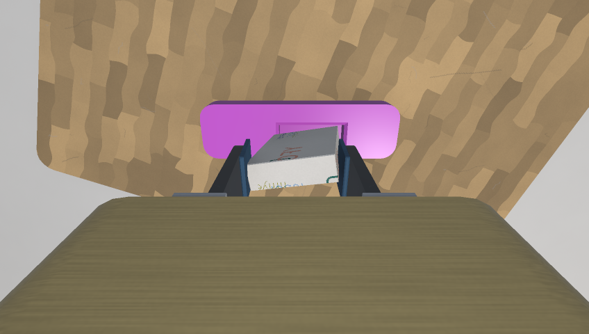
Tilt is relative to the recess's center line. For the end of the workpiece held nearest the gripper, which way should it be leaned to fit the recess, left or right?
right
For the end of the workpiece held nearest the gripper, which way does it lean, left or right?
left
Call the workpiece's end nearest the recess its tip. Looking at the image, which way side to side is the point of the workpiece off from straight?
Right
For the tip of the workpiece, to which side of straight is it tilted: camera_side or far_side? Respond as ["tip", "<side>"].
["tip", "far_side"]
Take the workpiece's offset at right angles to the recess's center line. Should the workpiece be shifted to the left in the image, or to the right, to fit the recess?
It should be shifted to the right.
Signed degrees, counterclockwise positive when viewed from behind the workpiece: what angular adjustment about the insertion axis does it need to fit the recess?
-10
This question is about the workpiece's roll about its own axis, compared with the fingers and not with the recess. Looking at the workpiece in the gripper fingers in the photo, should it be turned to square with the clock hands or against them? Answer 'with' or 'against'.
with
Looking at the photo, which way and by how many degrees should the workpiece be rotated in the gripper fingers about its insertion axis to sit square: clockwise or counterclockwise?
clockwise, 10°
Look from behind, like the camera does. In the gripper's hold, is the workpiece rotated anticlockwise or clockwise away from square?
It's rotated anticlockwise by 10 degrees.
